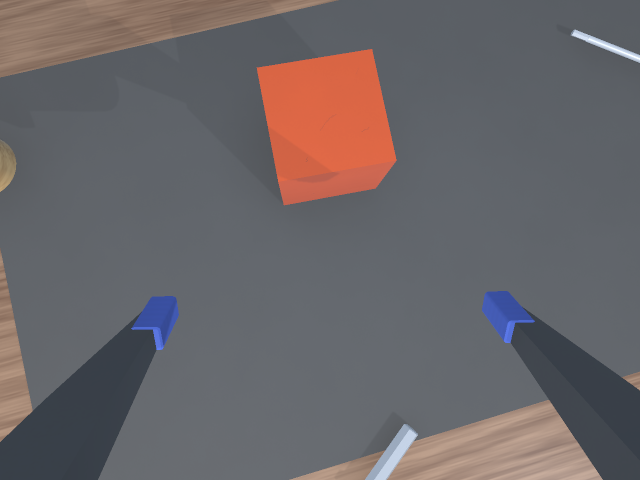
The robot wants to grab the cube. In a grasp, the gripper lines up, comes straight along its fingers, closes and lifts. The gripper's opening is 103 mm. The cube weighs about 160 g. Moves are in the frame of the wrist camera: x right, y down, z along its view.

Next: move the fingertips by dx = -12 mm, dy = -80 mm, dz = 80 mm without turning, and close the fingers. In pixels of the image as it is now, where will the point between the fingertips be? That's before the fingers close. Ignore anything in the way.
[304, 130]

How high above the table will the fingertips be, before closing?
31 mm

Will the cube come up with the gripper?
Yes.
